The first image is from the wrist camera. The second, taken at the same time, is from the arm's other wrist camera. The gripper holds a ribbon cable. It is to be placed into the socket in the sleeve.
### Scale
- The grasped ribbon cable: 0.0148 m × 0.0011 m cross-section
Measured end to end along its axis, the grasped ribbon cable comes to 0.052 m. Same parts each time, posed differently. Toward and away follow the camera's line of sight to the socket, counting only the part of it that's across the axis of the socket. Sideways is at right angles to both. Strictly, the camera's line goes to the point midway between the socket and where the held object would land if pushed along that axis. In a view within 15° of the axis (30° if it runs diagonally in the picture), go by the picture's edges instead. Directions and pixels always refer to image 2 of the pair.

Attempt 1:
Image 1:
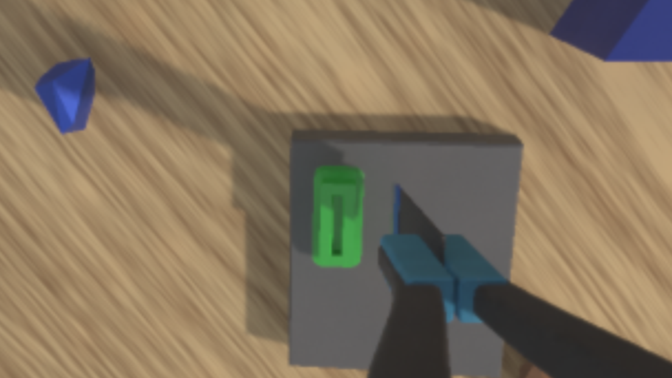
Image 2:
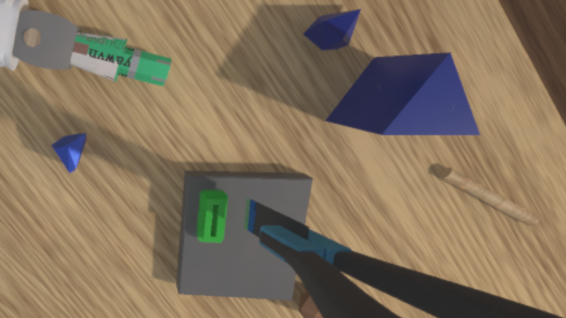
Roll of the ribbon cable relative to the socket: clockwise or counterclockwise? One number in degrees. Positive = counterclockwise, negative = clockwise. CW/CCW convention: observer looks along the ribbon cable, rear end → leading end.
0
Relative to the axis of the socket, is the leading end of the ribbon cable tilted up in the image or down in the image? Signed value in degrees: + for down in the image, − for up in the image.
6
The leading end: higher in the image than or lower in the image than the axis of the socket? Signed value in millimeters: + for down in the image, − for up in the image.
-5.5
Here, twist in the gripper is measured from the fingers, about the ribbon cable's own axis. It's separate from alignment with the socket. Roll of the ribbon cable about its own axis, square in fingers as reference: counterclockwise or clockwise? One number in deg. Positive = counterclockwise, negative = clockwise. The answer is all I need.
0
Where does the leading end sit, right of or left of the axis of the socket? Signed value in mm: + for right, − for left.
13.7
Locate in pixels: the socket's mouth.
(214, 221)
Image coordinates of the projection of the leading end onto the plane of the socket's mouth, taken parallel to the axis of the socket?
(245, 211)

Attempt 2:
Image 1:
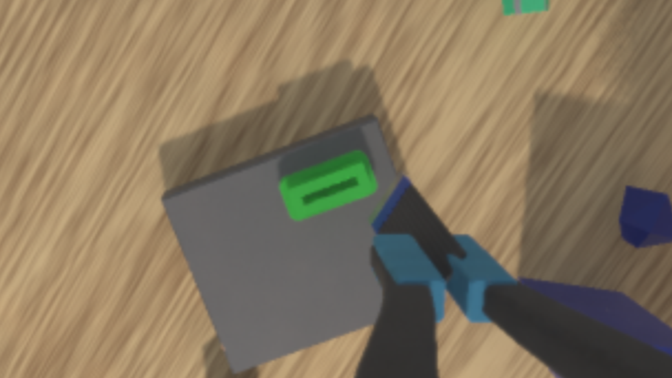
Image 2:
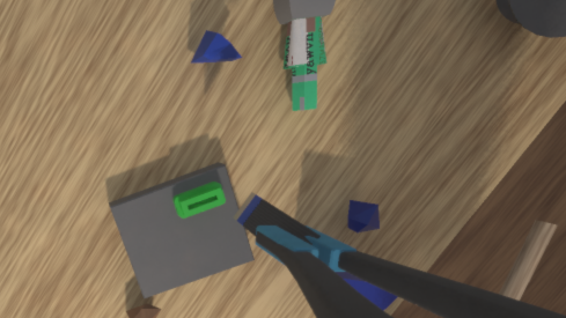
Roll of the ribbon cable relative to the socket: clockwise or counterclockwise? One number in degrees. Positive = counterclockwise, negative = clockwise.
39
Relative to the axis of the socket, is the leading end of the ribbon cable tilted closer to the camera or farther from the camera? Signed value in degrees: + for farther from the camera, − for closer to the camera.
-6
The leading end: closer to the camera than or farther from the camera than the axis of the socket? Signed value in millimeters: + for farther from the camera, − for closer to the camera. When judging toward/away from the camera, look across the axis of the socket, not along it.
7.8
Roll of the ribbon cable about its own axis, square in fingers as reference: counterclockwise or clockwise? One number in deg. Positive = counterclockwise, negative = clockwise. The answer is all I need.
-30
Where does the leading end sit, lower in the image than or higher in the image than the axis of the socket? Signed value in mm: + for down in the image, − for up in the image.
-9.1
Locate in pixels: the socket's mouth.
(202, 202)
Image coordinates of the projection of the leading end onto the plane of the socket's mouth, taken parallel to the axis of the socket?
(224, 195)

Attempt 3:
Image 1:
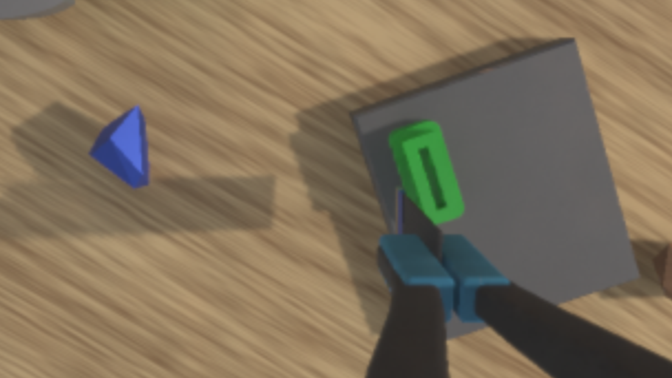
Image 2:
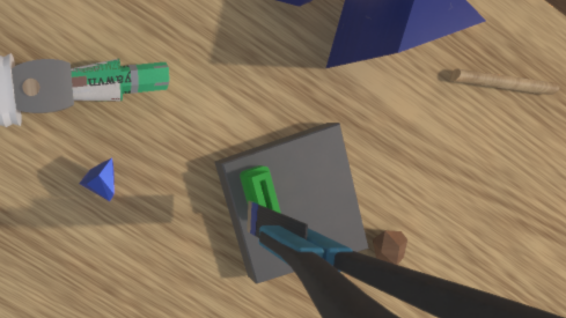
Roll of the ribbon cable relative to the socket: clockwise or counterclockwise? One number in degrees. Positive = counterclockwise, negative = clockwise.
-19
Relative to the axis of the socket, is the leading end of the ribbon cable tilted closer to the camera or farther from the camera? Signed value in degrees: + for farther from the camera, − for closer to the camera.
2
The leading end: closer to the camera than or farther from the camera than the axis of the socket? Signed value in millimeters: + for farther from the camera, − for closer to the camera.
-4.0
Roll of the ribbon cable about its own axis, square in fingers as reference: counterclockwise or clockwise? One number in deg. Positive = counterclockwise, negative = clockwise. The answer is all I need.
1
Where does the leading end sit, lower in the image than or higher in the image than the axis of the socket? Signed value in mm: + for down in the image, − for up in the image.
12.0
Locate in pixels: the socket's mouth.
(266, 196)
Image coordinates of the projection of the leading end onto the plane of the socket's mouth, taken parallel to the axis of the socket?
(246, 214)

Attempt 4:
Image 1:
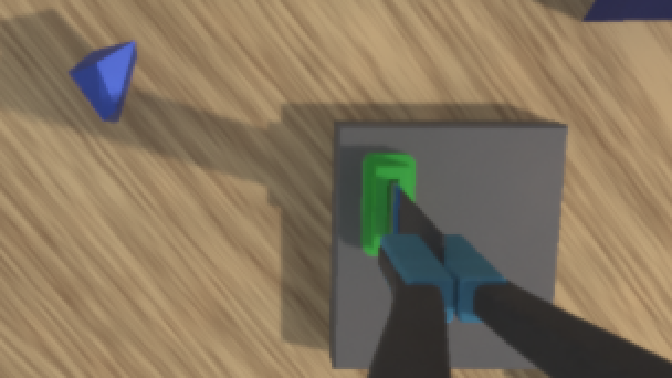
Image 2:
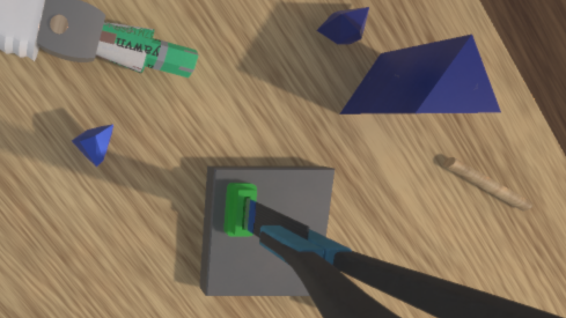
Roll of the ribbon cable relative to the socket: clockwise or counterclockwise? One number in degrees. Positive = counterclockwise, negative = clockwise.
0
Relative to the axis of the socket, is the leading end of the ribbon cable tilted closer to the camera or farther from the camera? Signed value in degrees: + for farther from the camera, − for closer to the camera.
0
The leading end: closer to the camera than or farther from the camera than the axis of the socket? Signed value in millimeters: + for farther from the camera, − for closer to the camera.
0.0
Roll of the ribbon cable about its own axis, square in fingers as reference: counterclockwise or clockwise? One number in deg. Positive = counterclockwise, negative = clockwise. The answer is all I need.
0
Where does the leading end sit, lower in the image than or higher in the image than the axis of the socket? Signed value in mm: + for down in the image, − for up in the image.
0.0
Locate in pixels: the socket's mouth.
(245, 213)
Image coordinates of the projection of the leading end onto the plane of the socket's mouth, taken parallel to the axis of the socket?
(245, 213)

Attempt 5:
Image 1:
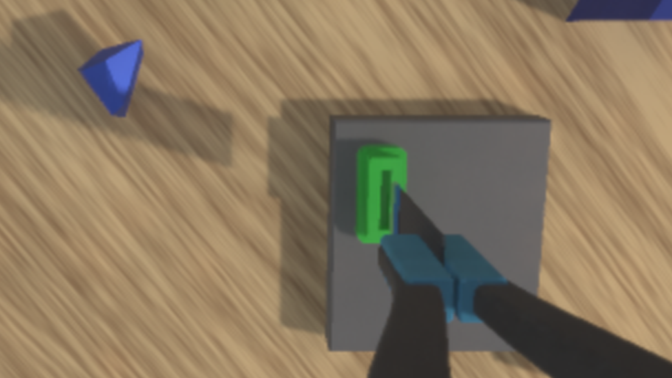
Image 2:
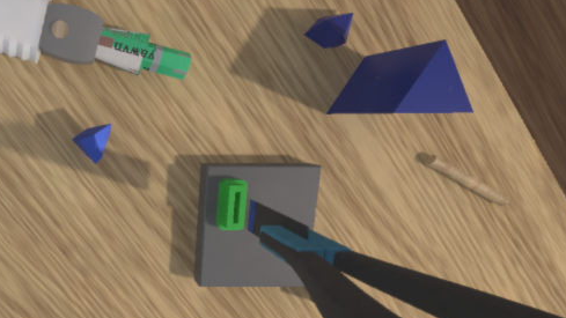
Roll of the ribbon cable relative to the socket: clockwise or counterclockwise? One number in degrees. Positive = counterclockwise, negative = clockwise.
0
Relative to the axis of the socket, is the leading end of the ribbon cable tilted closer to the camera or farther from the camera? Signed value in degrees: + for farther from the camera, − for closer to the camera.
0
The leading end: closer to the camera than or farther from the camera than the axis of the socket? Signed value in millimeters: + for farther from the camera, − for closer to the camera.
0.0
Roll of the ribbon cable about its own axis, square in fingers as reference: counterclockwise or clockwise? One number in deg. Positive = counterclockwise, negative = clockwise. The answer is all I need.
0
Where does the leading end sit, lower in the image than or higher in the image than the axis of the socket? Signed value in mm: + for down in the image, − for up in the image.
0.0
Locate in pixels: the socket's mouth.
(236, 207)
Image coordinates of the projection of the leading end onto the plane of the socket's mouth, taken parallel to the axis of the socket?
(236, 207)

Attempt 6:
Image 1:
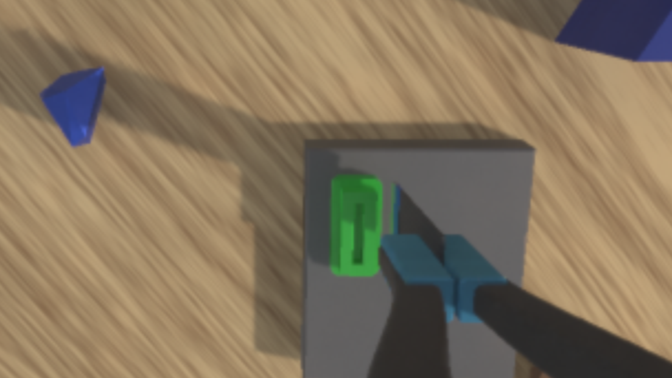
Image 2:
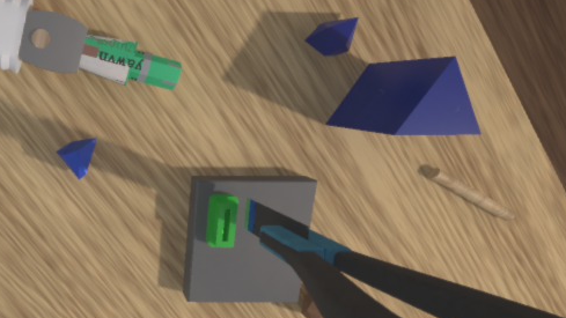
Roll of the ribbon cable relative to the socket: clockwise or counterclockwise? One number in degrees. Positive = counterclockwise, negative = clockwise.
0
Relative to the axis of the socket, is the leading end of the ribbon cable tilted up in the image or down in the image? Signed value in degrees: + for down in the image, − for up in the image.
4
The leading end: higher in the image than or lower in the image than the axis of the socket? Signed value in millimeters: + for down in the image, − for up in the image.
-6.9
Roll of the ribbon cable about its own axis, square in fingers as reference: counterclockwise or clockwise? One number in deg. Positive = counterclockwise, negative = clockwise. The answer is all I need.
0
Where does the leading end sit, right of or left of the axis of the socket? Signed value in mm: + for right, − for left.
8.1
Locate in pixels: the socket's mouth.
(226, 225)
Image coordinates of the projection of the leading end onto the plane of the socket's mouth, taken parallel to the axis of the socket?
(245, 212)
